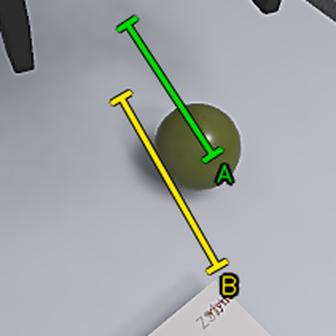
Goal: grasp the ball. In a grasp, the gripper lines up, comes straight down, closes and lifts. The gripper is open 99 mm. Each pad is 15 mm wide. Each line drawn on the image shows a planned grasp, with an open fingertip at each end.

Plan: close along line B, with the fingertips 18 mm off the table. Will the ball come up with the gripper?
No.
